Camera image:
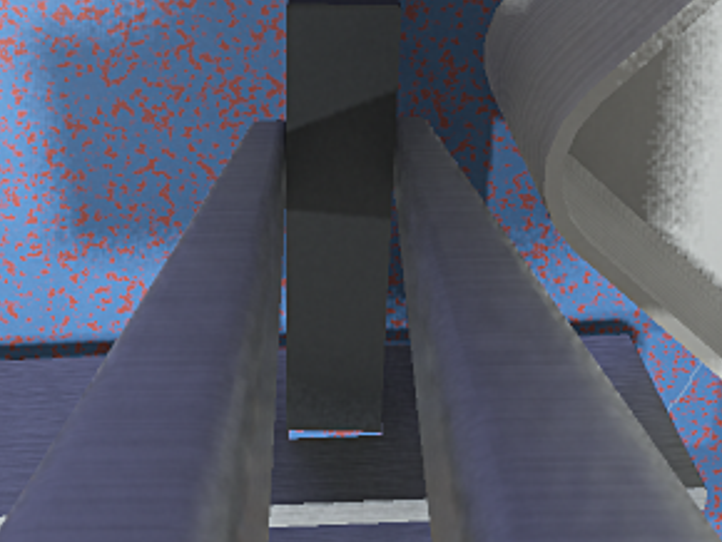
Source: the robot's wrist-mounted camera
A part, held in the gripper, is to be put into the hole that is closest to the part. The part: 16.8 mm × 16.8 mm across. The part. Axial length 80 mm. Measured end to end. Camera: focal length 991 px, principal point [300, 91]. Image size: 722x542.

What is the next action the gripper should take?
Tilt the part's tail end 3 deg to the left, pivoting on its tip. Turn it 2 deg anticlockwise, as seen from its tail end. Then push it straight in.
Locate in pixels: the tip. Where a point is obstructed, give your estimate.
[333, 400]
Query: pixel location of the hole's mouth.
[333, 403]
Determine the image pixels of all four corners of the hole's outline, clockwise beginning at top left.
[287, 374], [375, 370], [383, 434], [287, 438]
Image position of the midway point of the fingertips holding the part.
[338, 132]
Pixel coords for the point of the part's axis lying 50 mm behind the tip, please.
[338, 163]
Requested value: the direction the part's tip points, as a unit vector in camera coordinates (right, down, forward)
[-0.01, 0.91, 0.41]
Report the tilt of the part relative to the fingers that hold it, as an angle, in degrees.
91 deg
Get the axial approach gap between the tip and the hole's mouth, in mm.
0.6 mm
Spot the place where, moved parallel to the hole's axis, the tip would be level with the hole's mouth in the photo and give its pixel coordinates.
[333, 403]
